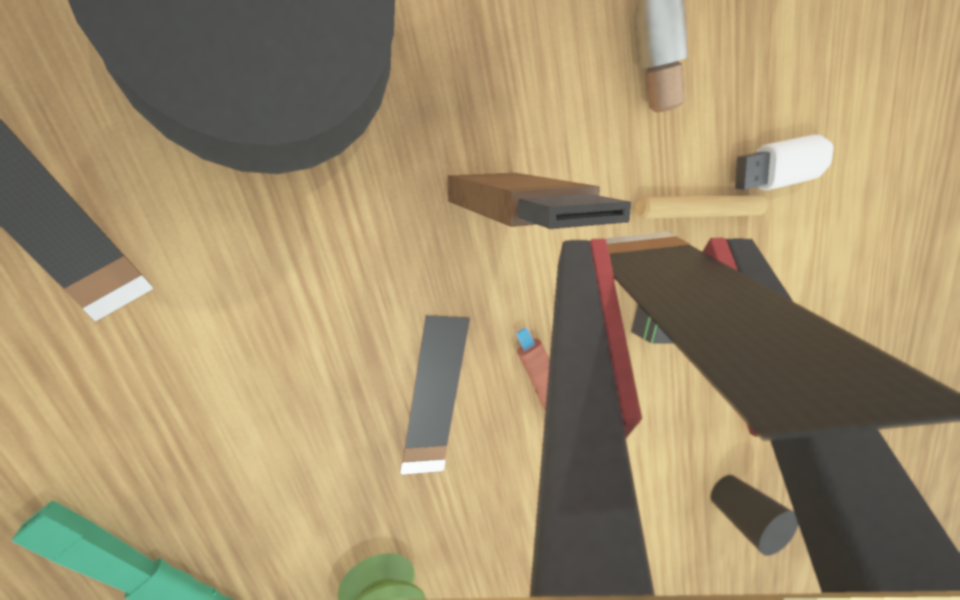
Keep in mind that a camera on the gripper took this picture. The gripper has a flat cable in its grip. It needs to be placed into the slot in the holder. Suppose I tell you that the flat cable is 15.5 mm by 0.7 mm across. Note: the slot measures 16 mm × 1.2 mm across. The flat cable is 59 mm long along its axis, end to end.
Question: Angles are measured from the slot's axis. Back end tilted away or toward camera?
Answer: toward
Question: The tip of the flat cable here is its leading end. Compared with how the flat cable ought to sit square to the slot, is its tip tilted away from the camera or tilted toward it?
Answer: Away from the camera
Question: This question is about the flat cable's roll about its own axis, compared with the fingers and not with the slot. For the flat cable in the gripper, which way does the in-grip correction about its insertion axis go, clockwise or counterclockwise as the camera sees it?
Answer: clockwise
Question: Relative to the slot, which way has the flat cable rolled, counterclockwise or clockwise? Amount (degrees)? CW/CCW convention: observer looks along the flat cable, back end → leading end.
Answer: Counterclockwise, 6.0 degrees
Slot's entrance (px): (591, 215)
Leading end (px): (624, 238)
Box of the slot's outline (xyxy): [556, 209, 624, 220]
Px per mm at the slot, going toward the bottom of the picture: 5.1
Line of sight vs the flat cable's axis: 21.1 degrees
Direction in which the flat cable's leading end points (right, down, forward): [-0.01, -0.34, 0.94]
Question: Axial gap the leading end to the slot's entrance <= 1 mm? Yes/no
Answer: No
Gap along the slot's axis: 1.16 cm
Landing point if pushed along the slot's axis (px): (588, 227)
